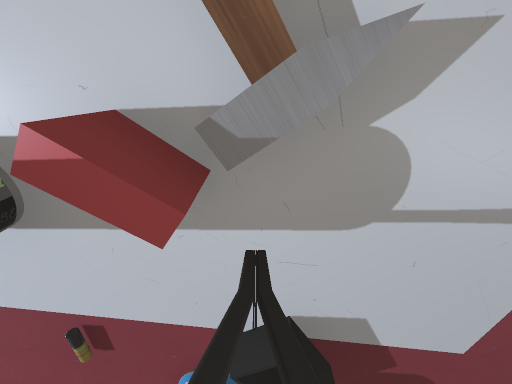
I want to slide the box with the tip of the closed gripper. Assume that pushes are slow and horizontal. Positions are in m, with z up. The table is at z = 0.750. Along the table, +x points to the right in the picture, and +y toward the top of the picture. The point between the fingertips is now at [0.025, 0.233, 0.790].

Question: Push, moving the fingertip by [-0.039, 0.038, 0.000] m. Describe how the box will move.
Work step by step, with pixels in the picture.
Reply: The push goes from [255, 256] to [170, 194].
In the picture, it goes mostly left.
The center of mass is at [136, 171]. Projected to the push's height, it's at [120, 182].
The push's line passes above the center of mass.
Pushing left, above the center of mass, turns it counterclockwise.
Answer: It slides, and turns counterclockwise by about 10° (seen from above).

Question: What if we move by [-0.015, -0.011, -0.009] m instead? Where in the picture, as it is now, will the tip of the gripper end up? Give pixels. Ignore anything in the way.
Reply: [230, 259]
